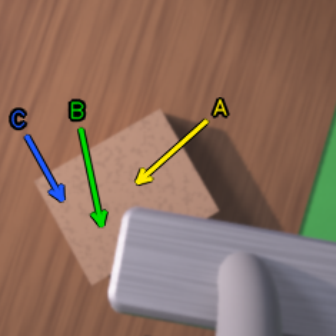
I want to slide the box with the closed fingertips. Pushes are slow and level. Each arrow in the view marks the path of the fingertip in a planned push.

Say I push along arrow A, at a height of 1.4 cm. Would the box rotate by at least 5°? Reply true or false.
false
